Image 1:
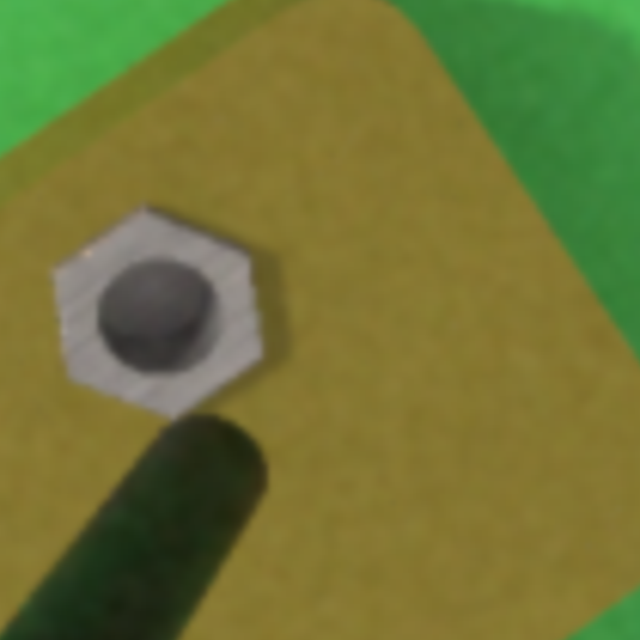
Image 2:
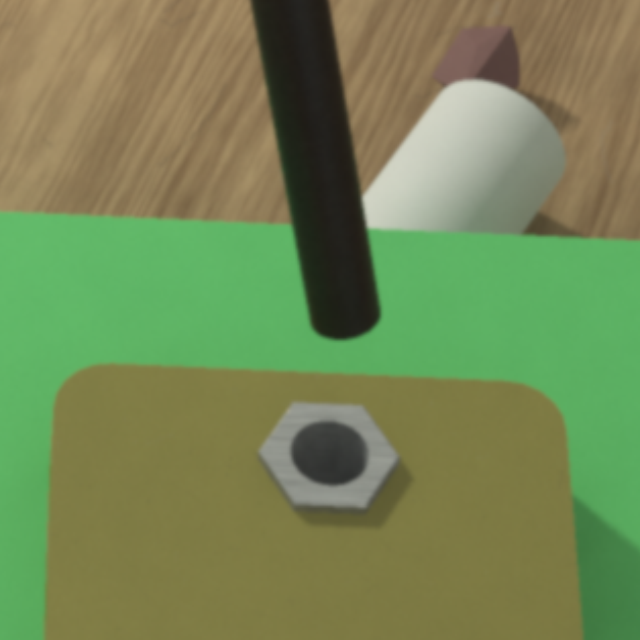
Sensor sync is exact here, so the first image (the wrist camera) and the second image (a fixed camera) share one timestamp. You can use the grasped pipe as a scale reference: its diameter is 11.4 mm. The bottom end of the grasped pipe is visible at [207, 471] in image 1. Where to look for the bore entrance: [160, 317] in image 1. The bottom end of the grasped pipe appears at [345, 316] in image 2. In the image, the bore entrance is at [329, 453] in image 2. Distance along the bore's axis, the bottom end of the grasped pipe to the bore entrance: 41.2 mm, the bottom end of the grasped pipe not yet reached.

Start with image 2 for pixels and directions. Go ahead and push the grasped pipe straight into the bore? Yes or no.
No. Swing the grasped pipe's tail end 16° right and 11° closer to the camera, pivoting on its tip. Move the grasped pipe 1.7 mm right and 2.4 mm farther from the camera. Then guide it straight in.
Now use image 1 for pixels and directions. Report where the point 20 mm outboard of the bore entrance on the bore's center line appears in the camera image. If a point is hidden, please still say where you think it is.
[183, 374]
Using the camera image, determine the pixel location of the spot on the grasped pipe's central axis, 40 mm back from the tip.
[105, 620]
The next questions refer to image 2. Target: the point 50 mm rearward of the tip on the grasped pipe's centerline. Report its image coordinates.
[300, 61]
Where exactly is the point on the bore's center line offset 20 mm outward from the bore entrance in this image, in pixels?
[343, 384]
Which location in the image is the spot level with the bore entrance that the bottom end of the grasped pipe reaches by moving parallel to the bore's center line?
[317, 462]
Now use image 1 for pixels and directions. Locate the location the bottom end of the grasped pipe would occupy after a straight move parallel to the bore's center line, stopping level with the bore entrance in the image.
[157, 343]
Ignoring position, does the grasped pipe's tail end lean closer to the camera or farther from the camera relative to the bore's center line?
closer
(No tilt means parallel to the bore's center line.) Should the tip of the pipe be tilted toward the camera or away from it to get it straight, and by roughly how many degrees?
Toward the camera, 9°
